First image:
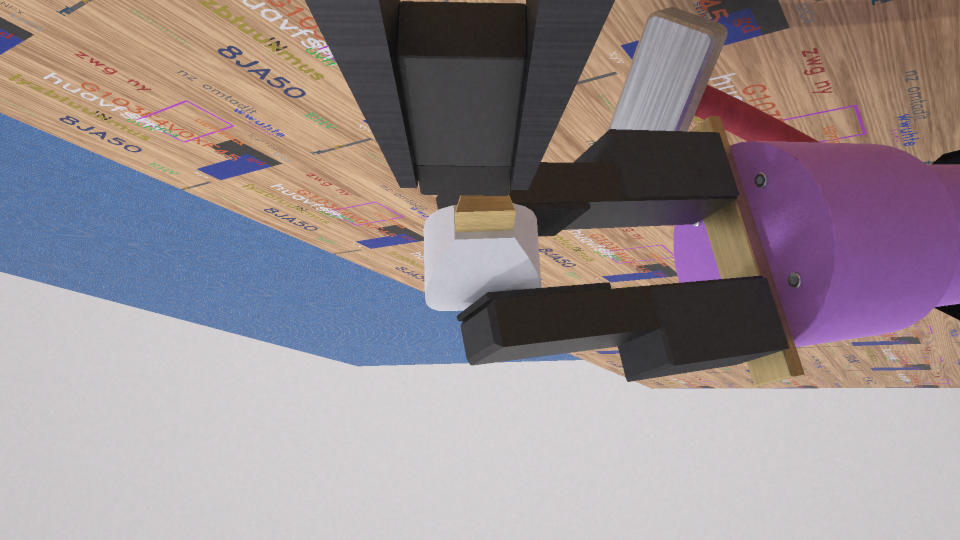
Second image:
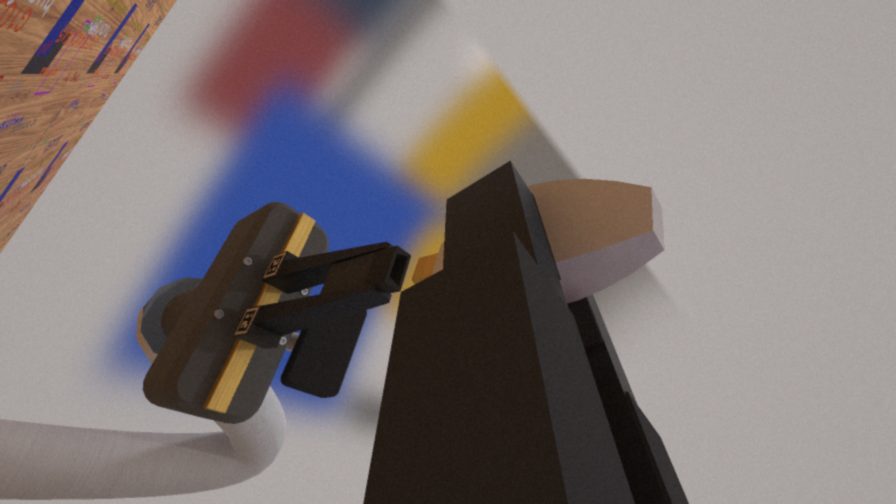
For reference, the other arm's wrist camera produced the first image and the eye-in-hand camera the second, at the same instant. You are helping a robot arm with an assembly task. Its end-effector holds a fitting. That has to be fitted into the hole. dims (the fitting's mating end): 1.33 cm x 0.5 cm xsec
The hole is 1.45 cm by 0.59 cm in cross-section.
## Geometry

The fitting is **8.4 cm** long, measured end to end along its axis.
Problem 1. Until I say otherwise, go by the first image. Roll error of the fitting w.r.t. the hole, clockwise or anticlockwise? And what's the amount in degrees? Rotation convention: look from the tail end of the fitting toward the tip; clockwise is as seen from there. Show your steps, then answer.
Across its tip, its midline runs from (456, 202) to (513, 200)
Matched to the hole, that would run from (456, 200) to (513, 201)
So it's rolled about 3° clockwise
Answer: Clockwise, 3°

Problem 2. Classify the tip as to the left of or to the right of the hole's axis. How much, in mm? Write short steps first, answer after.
Tip at (484, 201), hole at (465, 174)
Gap along the axis ≈ 13.2 mm
Pushed straight in, it lands at (486, 176)
Its miss has a component of 21.1 px to the right
Scale that way ≈ 5.05 px/mm
Offset = 21.1 / 5.05 = 4.2 mm
Answer: Right, 4.2 mm

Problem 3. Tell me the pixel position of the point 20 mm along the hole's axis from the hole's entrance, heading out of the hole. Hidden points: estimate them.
(465, 210)

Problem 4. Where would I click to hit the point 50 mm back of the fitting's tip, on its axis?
(481, 266)

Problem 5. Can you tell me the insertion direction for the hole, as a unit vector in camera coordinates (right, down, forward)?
[0.01, -0.29, -0.96]

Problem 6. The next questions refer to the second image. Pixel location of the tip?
(419, 272)

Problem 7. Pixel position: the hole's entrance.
(398, 268)

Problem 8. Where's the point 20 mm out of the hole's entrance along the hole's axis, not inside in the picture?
(434, 259)

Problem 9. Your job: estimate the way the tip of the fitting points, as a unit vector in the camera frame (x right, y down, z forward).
[-0.75, 0.19, 0.64]

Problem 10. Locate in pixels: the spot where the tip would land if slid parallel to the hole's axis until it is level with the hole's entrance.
(396, 277)
